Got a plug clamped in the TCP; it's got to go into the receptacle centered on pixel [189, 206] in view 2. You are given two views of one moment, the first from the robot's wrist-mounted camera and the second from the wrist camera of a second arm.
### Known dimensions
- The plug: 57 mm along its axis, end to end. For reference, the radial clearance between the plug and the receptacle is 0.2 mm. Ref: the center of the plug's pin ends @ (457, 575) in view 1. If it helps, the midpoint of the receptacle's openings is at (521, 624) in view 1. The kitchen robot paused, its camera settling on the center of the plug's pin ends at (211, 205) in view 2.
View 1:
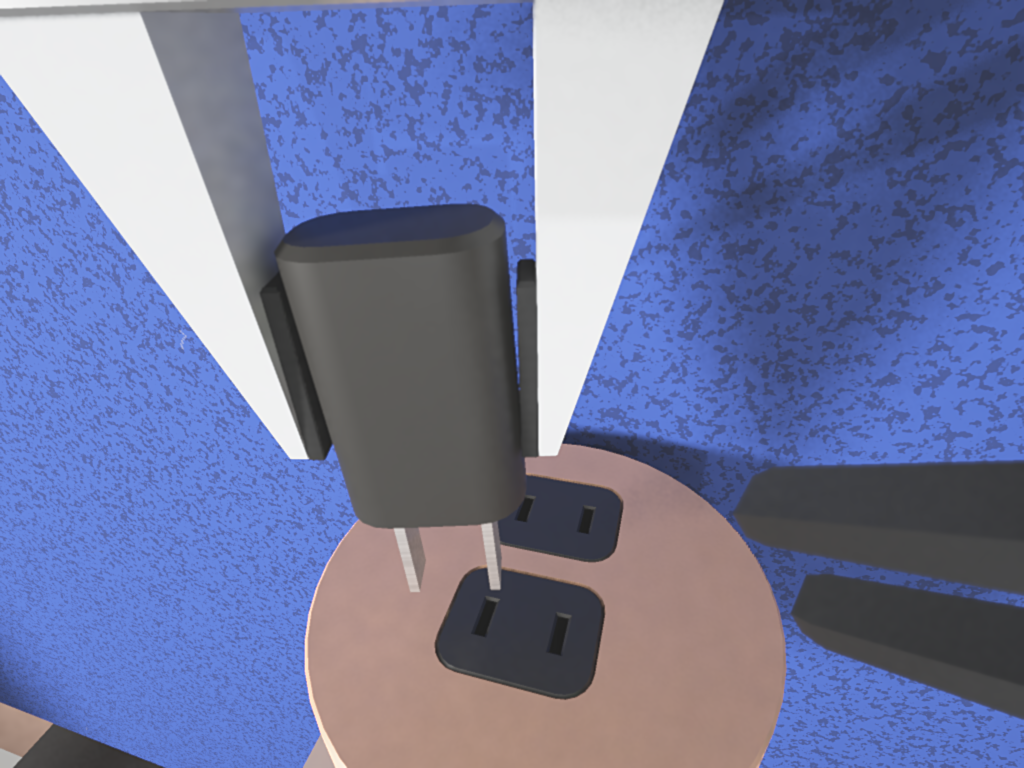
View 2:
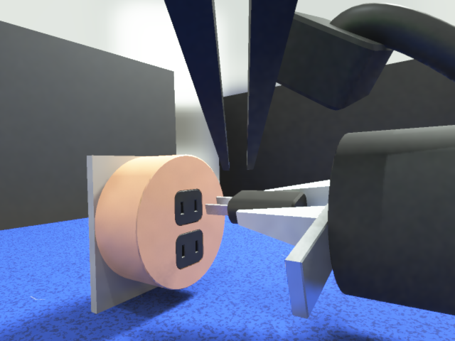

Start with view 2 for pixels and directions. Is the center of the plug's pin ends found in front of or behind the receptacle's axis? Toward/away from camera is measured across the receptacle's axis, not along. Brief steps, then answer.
View 2: tip at (211, 205), receptacle at (189, 206)
View 1: tip at (457, 575), receptacle at (521, 624)
Let g be the gap along the axis, d the offset away from view 2's camera, and s the offset downward in view 2
s ≈ -1.8 mm
In view 2 it looks 13.8 mm out along the axis: 0.76 g + 0.64 d = 13.8
In view 1 it looks -10.1 mm across the axis (right is positive): -0.9 d + 0.44 s = -10.1
Solving: g = 9.4 mm, d = 10.3 mm
So: Behind

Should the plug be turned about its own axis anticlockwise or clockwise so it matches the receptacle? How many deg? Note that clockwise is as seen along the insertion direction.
15° clockwise

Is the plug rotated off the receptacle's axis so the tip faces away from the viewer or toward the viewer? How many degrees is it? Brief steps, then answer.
If it were straight, the plug would be seen about 54° from end-on
It's seen about 56° from end-on
Its rear end leans 56 - 54 = 2° away from the viewer, so its tip points toward the viewer
So: 2° toward
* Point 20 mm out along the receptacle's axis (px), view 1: (518, 542)
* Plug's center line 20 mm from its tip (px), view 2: (239, 206)
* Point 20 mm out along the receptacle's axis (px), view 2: (215, 208)
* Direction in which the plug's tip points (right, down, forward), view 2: [-0.86, 0.01, 0.51]
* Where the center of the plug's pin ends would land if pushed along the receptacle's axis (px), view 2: (199, 204)
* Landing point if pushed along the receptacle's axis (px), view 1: (462, 611)
